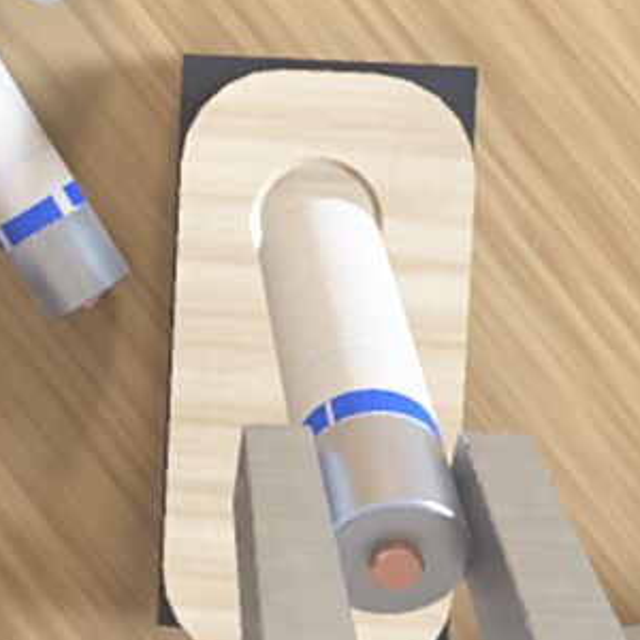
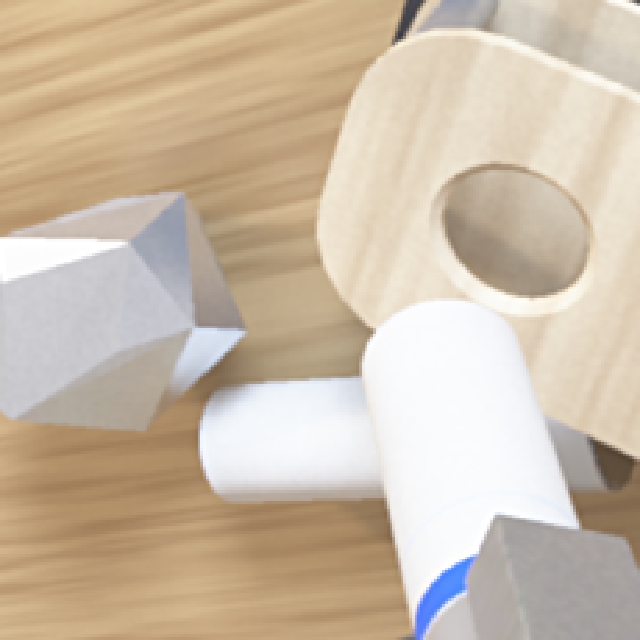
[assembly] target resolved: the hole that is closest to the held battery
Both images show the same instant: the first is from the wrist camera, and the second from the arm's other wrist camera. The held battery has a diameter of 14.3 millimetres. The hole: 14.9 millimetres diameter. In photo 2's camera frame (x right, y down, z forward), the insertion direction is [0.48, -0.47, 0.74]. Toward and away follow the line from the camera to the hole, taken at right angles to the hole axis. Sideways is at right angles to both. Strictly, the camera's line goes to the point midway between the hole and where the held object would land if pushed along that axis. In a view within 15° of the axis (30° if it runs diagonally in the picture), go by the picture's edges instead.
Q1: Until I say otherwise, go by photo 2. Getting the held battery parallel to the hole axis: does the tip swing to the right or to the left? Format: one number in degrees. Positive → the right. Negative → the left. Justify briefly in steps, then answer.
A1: Tip at (441, 365)
20 mm back along its center line: (477, 503)
If it were straight, that would be at (356, 494)
The difference has a component of 105.6 px to the right
At about 12.5 px/mm, that's 105.6 / 12.5 = 8.4 mm
Its rear end leans asin(8.4 / 20) = 25° that way, so its tip points to the left
Answer: 25

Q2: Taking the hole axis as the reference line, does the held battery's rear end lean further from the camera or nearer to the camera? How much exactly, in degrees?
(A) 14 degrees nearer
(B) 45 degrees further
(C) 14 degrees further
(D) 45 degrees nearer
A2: A

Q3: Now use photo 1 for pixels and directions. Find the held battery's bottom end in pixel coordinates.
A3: (318, 248)

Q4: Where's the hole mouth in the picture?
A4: (316, 221)

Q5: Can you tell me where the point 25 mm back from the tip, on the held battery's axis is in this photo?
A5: (352, 385)

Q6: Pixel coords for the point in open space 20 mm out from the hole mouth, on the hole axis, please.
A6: (319, 239)

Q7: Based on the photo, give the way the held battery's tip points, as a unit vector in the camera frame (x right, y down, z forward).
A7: [0.00, -0.49, 0.87]

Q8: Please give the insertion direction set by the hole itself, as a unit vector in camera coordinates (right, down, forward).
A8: [0.14, -0.03, 0.99]

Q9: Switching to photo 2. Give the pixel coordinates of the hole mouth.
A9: (511, 240)

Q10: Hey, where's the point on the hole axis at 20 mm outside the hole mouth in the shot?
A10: (439, 349)

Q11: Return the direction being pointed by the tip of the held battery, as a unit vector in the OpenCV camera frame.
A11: [0.00, -0.49, 0.87]

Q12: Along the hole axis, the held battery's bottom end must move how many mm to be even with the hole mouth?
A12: 21.8 mm

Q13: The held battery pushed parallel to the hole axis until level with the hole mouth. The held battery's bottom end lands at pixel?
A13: (519, 244)

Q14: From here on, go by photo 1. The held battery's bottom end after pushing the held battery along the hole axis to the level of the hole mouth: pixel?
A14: (315, 228)

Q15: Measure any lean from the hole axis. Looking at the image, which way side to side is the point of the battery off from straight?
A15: Left

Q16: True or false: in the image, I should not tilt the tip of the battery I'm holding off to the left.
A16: True
